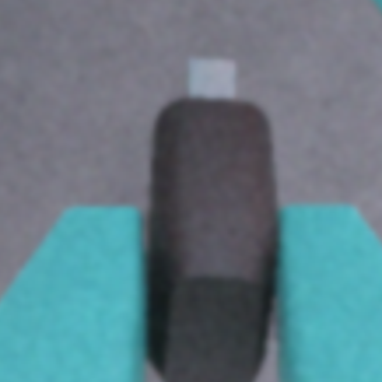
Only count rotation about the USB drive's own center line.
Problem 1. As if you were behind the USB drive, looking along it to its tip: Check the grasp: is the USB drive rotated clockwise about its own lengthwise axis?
Yes

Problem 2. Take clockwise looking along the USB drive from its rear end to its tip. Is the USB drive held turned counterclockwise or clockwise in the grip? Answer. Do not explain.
Clockwise

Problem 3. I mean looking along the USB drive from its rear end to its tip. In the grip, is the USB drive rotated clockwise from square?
Yes

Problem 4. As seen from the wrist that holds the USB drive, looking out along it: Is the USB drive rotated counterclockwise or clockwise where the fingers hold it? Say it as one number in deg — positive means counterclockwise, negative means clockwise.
-5
